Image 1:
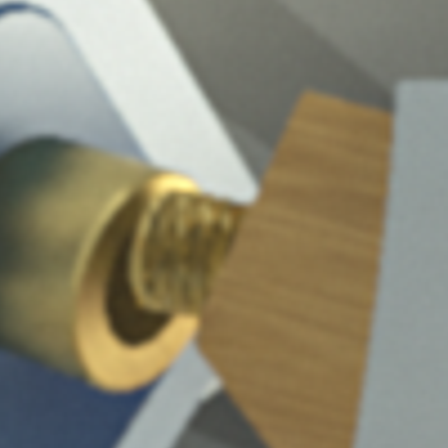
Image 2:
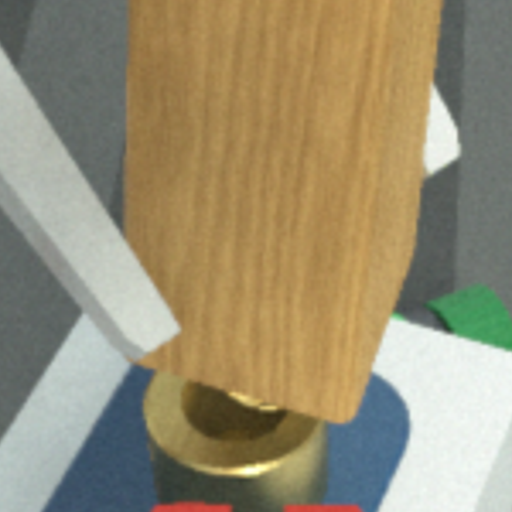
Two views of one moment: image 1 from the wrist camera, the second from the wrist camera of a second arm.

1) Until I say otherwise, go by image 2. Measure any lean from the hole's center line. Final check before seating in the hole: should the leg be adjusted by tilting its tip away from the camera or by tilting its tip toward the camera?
It should be adjusted by tilting its tip 7° toward the camera.

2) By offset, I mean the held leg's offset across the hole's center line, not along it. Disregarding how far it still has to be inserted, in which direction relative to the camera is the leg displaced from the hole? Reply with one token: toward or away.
away

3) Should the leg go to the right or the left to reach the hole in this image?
The left

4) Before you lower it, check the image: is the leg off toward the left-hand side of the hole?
No

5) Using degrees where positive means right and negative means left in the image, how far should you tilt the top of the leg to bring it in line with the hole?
-4°

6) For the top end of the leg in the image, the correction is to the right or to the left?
left

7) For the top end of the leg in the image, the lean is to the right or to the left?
right
